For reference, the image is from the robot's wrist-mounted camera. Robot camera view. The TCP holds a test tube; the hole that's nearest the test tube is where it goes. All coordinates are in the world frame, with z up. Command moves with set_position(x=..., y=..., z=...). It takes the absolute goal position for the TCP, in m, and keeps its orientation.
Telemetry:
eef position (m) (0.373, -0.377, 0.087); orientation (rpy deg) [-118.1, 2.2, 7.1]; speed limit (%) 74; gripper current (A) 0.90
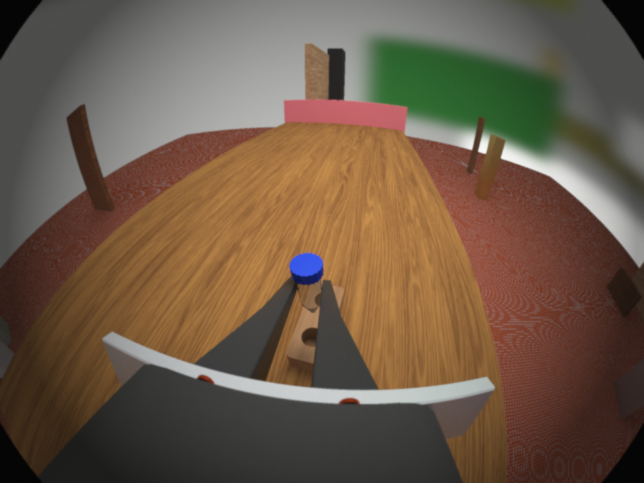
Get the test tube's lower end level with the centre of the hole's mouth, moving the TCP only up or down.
set_position(x=0.373, y=-0.377, z=0.047)
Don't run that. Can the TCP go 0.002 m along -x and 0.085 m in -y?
set_position(x=0.371, y=-0.462, z=0.087)
